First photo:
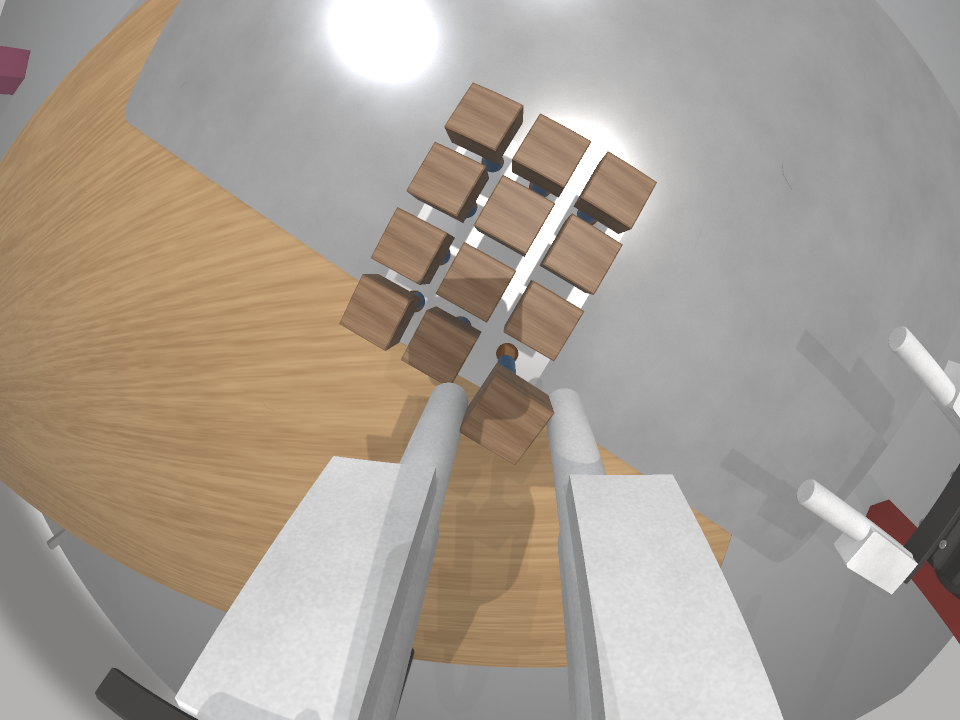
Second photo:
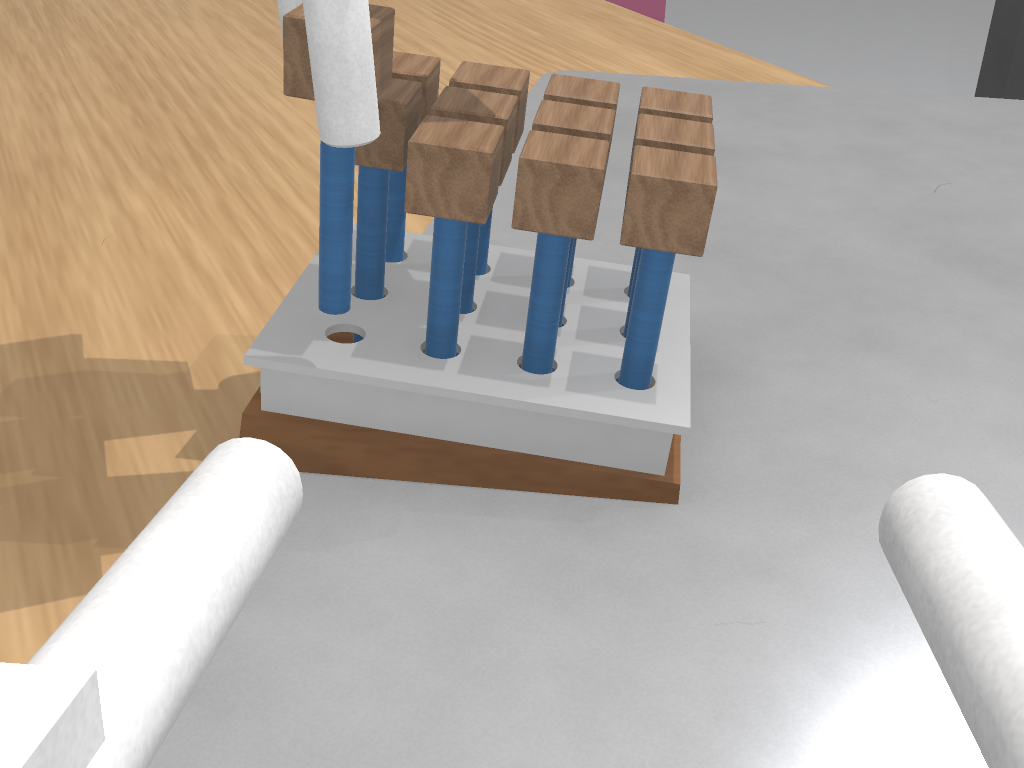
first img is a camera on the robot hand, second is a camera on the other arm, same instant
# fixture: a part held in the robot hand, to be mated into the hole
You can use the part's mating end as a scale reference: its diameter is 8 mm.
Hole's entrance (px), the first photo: [507, 353]
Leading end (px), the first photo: [506, 363]
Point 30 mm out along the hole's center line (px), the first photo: [506, 368]
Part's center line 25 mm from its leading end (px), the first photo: [506, 378]
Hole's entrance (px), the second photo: [345, 333]
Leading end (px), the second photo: [334, 306]
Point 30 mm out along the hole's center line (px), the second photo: [348, 225]
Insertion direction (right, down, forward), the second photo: [-0.10, 0.85, 0.52]
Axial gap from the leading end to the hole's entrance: 7.8 mm
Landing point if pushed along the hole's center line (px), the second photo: [333, 333]
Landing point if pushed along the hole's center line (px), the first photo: [506, 360]
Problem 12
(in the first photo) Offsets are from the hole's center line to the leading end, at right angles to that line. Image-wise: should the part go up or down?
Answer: Up
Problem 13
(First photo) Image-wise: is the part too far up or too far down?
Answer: Too far down
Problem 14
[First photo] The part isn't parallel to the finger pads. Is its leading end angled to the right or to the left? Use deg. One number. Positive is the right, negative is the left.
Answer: -0.9
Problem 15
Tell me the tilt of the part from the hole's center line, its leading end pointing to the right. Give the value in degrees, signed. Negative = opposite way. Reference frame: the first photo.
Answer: -0.9
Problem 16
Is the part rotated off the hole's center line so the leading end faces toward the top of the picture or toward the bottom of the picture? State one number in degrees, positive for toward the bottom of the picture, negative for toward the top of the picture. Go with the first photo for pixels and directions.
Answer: -0.2
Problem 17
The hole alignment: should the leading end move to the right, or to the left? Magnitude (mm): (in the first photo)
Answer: Right, 0.3 mm
